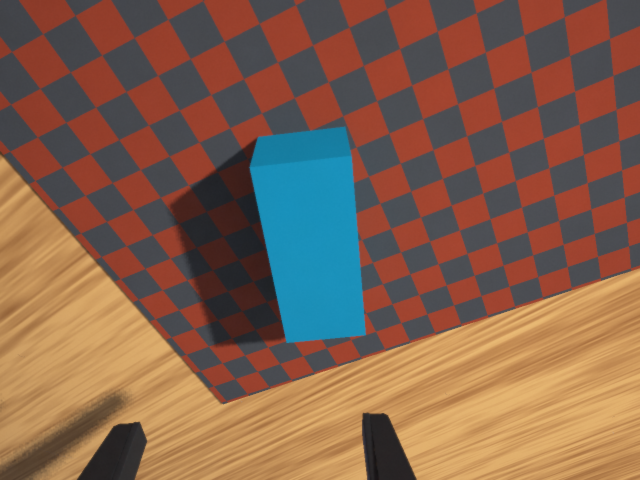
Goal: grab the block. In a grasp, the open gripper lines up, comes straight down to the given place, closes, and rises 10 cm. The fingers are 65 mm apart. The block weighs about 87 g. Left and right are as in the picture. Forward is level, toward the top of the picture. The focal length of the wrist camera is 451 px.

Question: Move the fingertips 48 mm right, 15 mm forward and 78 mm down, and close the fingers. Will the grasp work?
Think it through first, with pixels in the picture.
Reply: Open fingertips: (304, 244) and (456, 238)
Their height above the table: 17 mm
Way in: a finger hits the block at (301, 272).
Answer: No

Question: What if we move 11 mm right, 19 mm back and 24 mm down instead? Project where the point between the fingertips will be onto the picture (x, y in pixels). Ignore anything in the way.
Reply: (293, 400)

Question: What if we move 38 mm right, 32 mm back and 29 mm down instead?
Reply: (364, 410)

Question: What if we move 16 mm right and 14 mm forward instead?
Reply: (305, 393)

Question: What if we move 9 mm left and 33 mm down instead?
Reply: (238, 345)

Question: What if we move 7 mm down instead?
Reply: (255, 407)

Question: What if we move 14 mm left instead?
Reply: (207, 427)

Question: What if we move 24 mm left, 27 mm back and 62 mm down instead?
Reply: (218, 342)

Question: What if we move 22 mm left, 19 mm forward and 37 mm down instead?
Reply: (195, 298)
